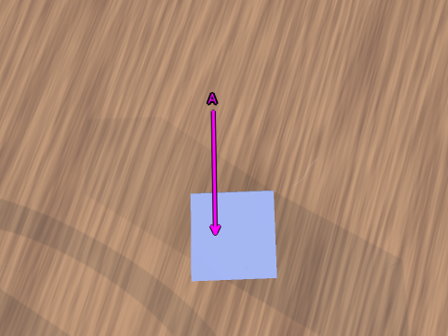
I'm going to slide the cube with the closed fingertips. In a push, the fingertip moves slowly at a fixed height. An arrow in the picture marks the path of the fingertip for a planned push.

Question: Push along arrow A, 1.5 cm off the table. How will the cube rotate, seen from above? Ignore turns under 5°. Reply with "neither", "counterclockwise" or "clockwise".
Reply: counterclockwise
